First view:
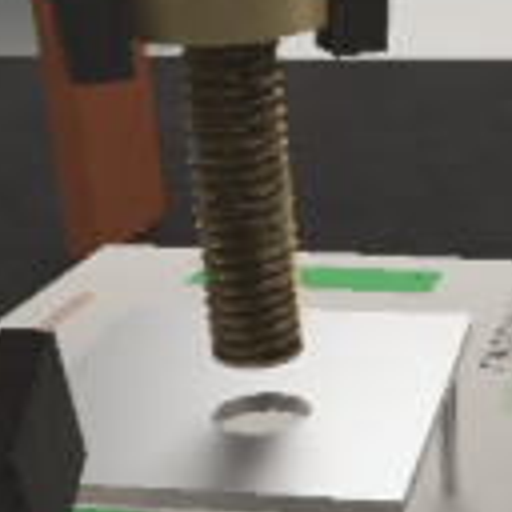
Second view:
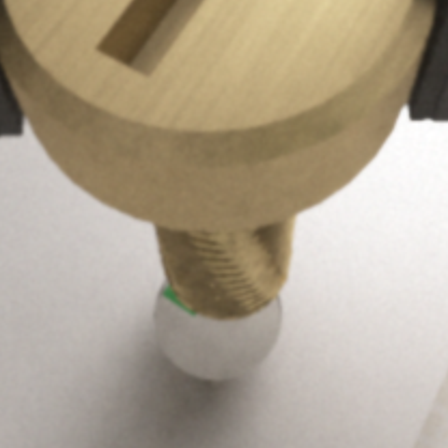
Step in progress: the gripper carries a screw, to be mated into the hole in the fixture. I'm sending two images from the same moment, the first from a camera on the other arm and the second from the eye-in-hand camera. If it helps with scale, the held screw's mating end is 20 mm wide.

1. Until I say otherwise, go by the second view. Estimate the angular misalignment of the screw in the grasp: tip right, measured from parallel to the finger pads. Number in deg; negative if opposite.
1
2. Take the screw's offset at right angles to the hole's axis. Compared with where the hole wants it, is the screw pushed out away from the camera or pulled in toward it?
Pushed out
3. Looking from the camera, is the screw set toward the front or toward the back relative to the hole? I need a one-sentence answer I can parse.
It is set toward the back.
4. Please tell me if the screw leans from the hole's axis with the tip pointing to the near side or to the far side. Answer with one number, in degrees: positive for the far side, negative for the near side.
1
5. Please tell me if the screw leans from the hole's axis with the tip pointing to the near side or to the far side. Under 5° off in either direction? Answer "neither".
neither
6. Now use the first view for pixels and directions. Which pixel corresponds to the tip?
(258, 352)
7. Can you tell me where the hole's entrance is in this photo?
(261, 412)
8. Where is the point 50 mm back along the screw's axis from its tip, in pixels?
(234, 109)
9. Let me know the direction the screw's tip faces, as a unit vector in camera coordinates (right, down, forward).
[0.05, 0.88, 0.48]
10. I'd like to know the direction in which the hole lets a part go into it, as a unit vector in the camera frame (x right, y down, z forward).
[0.04, 0.89, 0.46]
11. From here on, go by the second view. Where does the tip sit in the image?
(226, 259)
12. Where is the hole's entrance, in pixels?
(217, 313)
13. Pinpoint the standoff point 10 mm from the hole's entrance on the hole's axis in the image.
(216, 294)
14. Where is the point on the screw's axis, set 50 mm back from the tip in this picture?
(218, 114)
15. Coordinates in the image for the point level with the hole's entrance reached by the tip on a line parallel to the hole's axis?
(227, 282)
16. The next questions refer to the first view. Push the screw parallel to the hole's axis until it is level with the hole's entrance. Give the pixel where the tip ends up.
(262, 402)
